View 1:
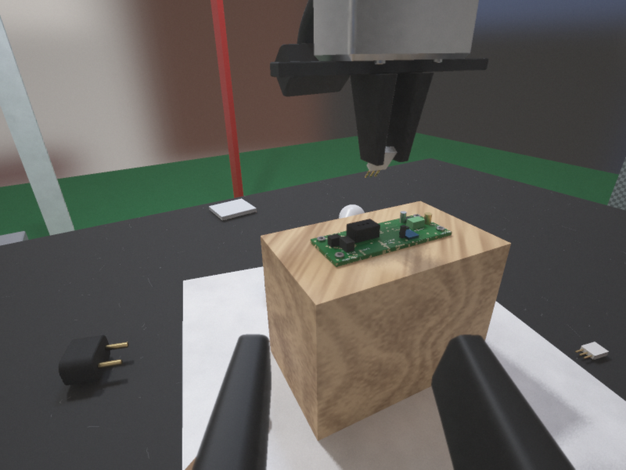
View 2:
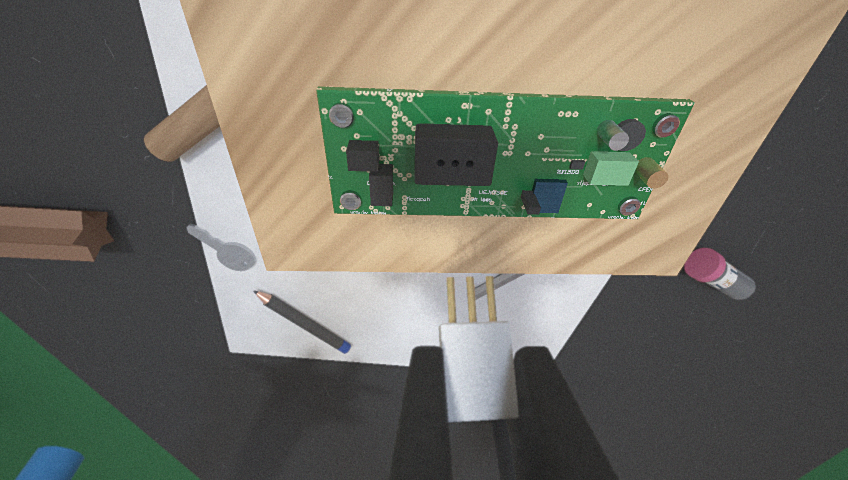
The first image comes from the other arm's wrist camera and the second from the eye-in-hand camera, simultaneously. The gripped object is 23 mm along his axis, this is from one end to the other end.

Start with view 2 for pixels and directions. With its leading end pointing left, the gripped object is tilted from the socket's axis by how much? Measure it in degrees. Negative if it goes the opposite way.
-5

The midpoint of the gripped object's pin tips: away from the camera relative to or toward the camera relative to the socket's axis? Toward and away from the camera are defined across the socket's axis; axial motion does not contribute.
away

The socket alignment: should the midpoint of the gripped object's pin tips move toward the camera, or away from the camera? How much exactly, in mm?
toward, 4.4 mm

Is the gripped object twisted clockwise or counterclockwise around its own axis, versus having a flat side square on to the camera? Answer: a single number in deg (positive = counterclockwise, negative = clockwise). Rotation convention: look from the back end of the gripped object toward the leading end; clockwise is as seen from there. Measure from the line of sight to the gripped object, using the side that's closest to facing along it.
-10

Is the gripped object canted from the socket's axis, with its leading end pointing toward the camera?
yes
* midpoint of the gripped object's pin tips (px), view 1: x=370, y=176
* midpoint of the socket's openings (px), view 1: x=363, y=224
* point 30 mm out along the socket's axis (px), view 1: x=365, y=180
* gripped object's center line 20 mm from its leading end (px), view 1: x=385, y=153
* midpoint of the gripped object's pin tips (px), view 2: x=469, y=277
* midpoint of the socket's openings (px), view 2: x=455, y=163
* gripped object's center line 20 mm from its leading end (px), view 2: x=478, y=398
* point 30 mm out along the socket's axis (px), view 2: x=468, y=243
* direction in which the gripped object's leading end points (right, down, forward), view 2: [-0.04, -0.96, 0.27]
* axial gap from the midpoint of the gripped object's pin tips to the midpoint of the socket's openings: 33.8 mm
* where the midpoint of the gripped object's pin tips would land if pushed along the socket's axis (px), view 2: x=454, y=180
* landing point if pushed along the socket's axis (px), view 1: x=367, y=226

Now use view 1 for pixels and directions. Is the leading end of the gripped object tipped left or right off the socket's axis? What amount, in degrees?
left, 21°

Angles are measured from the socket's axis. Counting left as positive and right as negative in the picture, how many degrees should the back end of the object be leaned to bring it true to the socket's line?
21°
